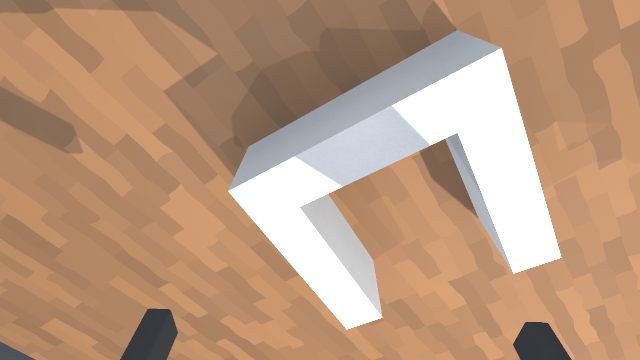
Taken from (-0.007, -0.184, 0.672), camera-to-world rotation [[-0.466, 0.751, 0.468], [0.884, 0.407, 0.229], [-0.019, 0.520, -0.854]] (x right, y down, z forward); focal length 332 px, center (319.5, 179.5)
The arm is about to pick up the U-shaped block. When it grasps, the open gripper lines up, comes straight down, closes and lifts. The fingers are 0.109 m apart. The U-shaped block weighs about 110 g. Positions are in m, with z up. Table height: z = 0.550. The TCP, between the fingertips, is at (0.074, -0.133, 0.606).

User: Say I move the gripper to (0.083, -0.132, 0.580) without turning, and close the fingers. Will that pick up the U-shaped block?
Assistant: Yes.
